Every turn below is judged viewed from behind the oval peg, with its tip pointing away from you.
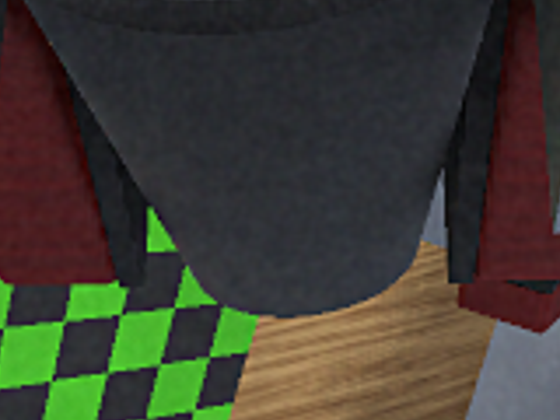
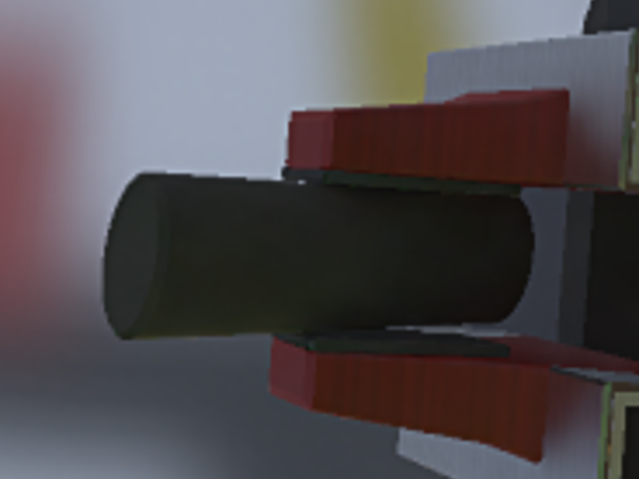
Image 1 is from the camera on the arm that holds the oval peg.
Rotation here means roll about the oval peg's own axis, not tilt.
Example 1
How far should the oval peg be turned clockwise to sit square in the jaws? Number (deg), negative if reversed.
8
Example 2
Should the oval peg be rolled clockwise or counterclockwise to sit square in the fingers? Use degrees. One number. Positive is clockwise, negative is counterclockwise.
8
